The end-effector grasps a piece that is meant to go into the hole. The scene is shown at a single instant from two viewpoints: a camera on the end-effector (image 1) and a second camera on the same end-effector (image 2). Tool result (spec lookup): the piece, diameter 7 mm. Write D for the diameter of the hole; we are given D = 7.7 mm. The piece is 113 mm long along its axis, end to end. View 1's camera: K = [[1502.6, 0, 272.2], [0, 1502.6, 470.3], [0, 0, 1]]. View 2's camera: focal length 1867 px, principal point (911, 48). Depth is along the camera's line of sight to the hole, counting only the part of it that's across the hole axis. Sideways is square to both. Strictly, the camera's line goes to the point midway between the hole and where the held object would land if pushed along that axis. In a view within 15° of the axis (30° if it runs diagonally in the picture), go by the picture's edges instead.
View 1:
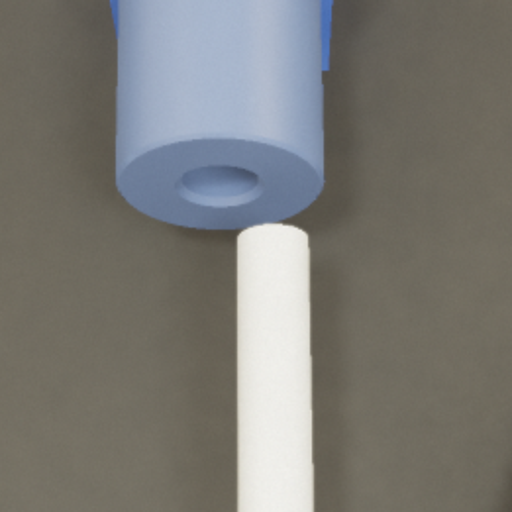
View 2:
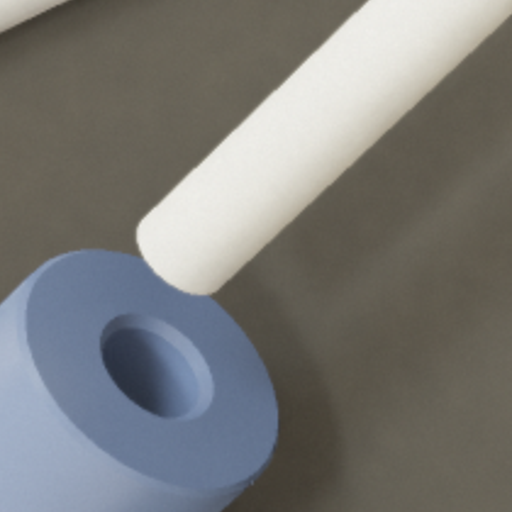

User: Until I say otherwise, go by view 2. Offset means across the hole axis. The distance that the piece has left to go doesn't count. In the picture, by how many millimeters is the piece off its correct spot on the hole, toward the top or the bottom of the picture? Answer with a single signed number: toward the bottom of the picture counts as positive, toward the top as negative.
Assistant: -4.5 mm

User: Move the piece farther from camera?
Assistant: No

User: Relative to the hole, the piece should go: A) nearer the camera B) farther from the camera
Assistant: A

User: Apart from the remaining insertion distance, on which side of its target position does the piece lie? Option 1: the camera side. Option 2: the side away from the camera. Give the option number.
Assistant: 2
